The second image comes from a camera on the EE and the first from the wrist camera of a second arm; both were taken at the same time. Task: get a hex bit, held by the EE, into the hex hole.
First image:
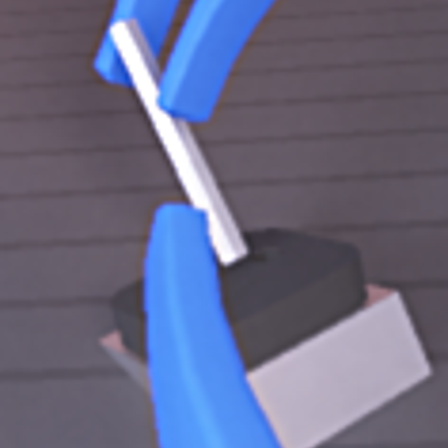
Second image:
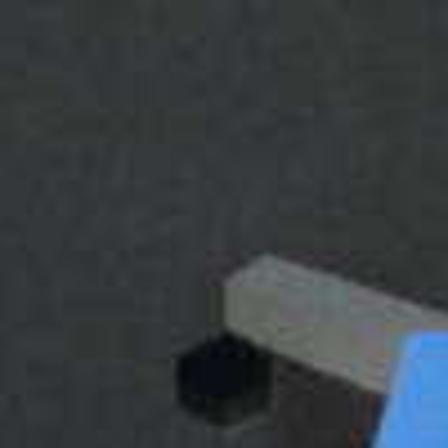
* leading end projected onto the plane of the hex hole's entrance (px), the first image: (237, 263)
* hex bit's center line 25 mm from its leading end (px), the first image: (195, 175)
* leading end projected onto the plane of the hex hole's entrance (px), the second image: (261, 296)
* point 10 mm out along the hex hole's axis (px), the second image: (237, 413)
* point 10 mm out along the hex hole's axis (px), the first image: (258, 220)
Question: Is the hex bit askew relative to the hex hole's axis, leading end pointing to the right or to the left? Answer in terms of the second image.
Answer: left
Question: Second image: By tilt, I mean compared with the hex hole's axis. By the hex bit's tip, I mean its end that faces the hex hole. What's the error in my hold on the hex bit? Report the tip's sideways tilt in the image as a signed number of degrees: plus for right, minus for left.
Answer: -21.5°
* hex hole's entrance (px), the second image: (227, 383)
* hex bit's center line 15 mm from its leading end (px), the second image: (350, 332)
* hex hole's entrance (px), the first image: (265, 254)
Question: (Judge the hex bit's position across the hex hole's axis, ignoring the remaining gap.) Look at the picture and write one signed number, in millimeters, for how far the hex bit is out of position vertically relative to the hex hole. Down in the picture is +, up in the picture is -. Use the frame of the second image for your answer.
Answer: -7.5 mm
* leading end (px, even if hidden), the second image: (262, 299)
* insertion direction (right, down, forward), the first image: [0.25, 0.93, 0.25]
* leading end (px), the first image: (236, 259)
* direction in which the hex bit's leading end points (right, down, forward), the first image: [0.42, 0.90, -0.08]
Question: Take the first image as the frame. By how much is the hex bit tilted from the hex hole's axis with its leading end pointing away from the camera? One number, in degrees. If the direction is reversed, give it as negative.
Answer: -17.5
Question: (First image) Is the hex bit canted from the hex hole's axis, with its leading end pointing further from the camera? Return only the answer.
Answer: no
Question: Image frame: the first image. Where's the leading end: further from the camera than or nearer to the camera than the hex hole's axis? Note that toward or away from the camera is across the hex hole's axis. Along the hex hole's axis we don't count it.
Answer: nearer
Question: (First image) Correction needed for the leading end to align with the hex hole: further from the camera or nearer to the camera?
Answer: further
